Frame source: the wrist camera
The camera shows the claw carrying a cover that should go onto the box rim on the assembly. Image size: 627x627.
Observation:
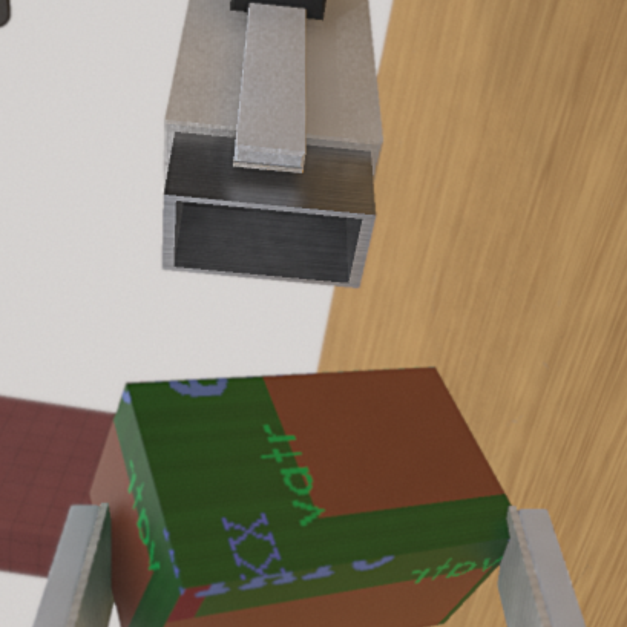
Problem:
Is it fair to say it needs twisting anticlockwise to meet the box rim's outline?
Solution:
Yes
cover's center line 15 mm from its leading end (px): [297, 513]
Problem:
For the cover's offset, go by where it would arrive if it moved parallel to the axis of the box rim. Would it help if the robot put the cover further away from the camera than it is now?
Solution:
Yes
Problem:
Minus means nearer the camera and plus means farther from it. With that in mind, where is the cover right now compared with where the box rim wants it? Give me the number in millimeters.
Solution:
-17.9 mm
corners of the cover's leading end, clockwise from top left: [125, 380], [434, 365], [370, 462], [89, 491]
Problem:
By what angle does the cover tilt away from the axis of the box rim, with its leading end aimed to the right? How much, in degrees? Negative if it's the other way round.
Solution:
-20
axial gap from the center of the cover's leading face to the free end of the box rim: 63.4 mm
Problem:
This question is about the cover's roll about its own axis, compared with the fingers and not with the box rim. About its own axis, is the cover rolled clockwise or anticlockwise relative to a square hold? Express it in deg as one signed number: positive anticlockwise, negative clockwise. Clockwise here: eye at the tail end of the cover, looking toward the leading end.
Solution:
-21
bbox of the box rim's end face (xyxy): [161, 194, 376, 288]
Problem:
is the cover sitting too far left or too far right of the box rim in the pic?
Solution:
too far right
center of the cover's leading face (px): [264, 427]
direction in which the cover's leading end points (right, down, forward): [-0.31, -0.73, 0.61]
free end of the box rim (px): [265, 243]
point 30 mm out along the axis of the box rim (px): [260, 346]
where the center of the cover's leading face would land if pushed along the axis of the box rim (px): [275, 174]
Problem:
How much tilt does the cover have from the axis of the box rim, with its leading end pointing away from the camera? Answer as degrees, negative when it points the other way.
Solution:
-5
